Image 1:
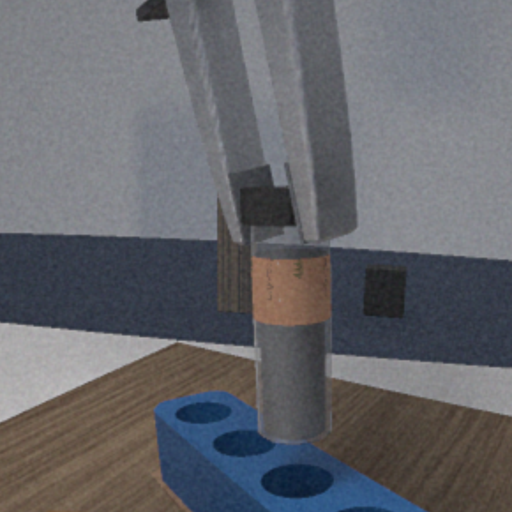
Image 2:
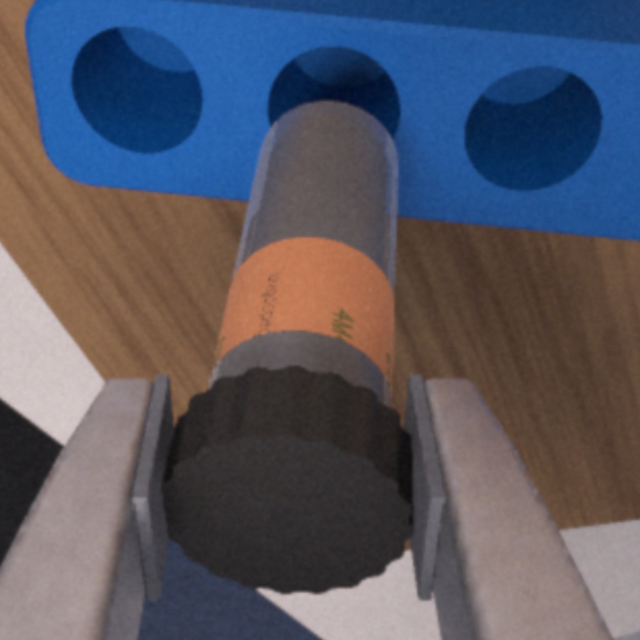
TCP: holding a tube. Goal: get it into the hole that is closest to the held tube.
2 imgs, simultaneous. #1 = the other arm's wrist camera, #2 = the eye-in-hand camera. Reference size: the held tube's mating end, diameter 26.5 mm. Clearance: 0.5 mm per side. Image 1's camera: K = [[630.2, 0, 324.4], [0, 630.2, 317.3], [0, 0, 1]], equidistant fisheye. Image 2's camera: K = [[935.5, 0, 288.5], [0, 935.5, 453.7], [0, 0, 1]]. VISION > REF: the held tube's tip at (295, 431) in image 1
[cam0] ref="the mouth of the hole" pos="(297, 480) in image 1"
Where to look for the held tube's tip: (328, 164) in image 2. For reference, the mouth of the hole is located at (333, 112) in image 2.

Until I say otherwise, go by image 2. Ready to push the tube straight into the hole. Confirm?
Yes. It's lined up and straight, so push it straight in.
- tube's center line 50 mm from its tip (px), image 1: (291, 295)
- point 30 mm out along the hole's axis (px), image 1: (295, 406)
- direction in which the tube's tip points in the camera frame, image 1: [0.01, 0.97, 0.23]
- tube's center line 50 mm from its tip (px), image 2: (307, 336)
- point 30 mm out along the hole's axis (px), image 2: (322, 192)
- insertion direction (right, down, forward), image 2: [0.10, -0.74, 0.67]
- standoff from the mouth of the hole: 20 mm
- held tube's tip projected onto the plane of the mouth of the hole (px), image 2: (335, 112)
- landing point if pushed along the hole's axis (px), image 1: (296, 479)
